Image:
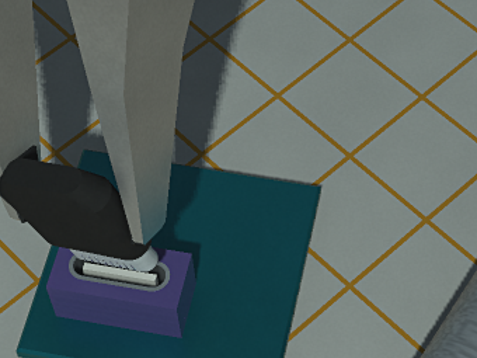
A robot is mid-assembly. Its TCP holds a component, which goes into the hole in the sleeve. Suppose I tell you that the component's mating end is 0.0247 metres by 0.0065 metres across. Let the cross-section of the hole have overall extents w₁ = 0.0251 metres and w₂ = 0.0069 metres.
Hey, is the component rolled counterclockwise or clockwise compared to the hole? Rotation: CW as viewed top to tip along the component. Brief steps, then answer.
Across its tip, its midline runs from (111, 266) to (120, 243)
Matched to the hole, that would run from (113, 266) to (118, 243)
So it's rolled about 8° clockwise
Answer: Clockwise

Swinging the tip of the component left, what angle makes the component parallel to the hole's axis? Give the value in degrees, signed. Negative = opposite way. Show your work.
Tip at (115, 254)
30 mm back along its center line: (66, 201)
If it were straight, that would be at (100, 191)
The difference has a component of 35.5 px left
At about 4.22 px/mm, that's 35.5 / 4.22 = 8.4 mm
Its top leans asin(8.4 / 30) = 16° that way, so its tip points right
Answer: +16

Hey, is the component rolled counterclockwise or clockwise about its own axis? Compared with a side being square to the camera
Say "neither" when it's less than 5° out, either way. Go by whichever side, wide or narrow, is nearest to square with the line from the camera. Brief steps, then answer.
Across its tip, its midline runs from (111, 266) to (120, 243)
Square to the camera, that would run from (106, 263) to (125, 246)
So it's rolled about 30° counterclockwise
Answer: Counterclockwise

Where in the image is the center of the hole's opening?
(119, 270)

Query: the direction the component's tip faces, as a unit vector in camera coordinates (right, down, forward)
[0.30, 0.43, 0.85]

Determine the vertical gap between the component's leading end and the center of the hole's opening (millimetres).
8.2 mm

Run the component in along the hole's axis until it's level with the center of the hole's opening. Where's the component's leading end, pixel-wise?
(119, 270)

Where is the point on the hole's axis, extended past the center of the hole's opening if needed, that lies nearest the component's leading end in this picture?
(115, 254)
